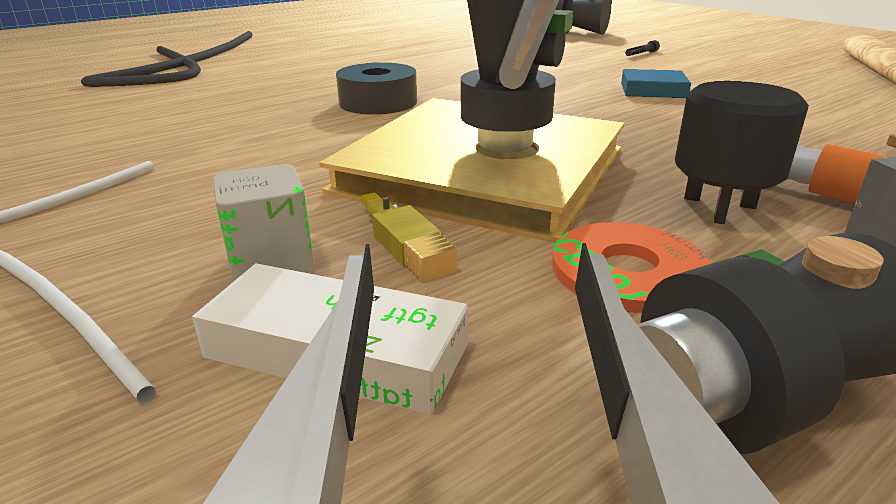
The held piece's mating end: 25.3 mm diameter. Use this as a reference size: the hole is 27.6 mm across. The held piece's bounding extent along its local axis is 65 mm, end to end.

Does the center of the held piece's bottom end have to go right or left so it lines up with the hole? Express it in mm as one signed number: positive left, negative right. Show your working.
Bottom at (505, 143), hole at (507, 147)
Gap along the axis ≈ 0.5 mm
Pushed straight in, it lands at (505, 143)
Its miss has a component of 2.2 px left
Scale that way ≈ 2.2 px/mm
Offset = 2.2 / 2.2 = 1.0 mm
So: -1.0
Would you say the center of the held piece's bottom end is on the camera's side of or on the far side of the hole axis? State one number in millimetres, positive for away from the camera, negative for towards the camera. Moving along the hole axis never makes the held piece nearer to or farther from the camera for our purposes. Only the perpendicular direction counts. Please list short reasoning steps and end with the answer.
Bottom at (505, 143), hole at (507, 147)
Gap along the axis ≈ 0.5 mm
Pushed straight in, it lands at (505, 143)
Its miss has a component of 3.4 px away from the camera
Scale that way ≈ 0.76 px/mm
Offset = 3.4 / 0.76 = 4.5 mm
So: +4.5
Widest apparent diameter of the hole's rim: 61 px
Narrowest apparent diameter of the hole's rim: 21 px
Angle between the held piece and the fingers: 19°
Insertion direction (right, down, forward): [0.01, 0.87, 0.50]
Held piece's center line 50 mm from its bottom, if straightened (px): (509, 28)
